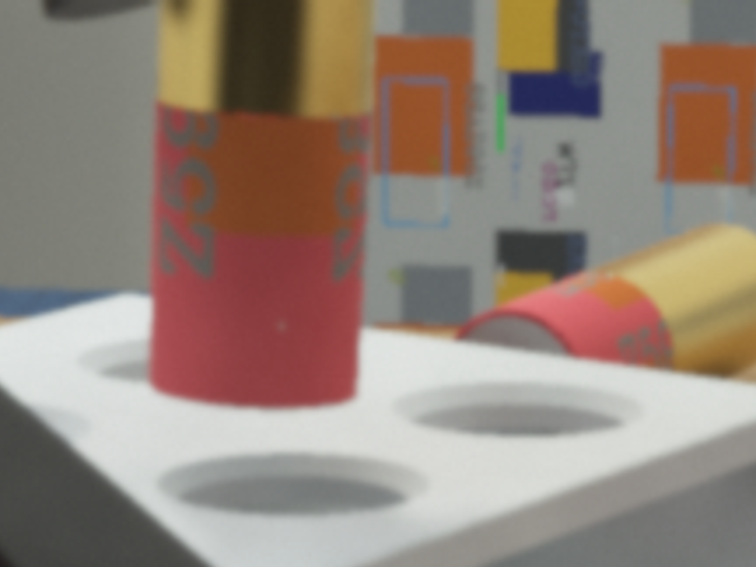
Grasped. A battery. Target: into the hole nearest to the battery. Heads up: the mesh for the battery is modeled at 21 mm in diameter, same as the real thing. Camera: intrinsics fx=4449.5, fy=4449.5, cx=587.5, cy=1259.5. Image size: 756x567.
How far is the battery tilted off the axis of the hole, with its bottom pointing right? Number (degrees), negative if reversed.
-3

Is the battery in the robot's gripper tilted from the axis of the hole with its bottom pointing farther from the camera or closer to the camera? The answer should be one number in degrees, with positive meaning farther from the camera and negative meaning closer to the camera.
-2

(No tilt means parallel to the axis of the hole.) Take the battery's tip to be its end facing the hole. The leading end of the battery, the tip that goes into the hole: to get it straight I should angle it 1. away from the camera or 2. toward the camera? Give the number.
1

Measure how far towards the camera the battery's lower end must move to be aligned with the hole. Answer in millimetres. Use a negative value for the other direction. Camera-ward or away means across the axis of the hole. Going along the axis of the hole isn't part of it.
+2.2

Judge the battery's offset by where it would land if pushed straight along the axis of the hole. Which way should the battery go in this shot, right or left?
It should go right.

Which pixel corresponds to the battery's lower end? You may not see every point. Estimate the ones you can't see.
[253, 393]

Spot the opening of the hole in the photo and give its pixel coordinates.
[293, 483]

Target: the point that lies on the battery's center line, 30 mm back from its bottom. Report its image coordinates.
[264, 83]

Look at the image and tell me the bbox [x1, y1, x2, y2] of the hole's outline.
[175, 456, 410, 511]

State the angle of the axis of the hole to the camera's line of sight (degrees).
77 deg

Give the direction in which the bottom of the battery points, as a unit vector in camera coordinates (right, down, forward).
[-0.06, 0.93, 0.35]

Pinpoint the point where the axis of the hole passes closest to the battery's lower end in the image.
[292, 398]

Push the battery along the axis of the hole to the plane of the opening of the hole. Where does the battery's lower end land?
[254, 478]
